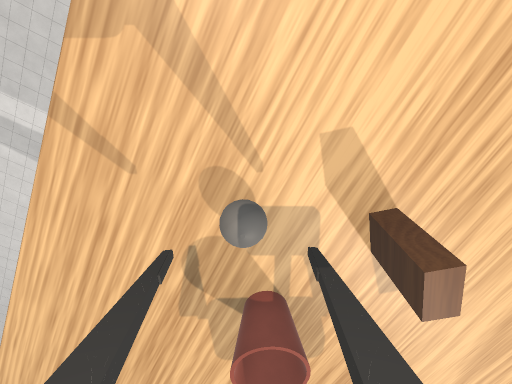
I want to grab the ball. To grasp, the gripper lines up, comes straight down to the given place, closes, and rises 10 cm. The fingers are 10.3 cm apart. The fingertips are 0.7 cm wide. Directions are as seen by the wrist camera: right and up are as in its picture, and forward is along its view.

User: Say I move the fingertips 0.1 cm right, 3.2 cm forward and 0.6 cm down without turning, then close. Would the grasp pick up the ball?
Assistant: No

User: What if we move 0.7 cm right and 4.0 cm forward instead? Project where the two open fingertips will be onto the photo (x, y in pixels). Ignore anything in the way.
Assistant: [195, 242] and [306, 240]

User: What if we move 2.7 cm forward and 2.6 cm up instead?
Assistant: [183, 216] and [301, 213]

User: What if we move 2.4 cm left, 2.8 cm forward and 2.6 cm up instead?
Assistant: [155, 215] and [273, 213]

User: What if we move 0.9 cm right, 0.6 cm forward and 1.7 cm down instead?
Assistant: [187, 272] and [317, 269]
